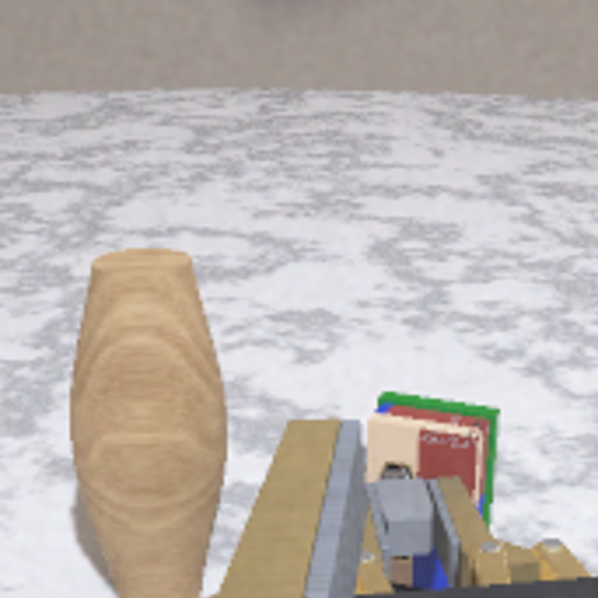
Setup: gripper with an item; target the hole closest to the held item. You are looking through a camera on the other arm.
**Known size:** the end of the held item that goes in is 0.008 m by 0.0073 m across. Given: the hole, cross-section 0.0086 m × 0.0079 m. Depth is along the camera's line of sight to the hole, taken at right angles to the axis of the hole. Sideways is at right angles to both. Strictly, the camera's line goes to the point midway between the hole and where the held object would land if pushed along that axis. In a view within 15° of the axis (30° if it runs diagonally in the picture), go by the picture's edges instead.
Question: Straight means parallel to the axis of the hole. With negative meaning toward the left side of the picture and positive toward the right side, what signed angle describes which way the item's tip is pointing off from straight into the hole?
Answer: -21°

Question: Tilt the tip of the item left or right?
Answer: Right
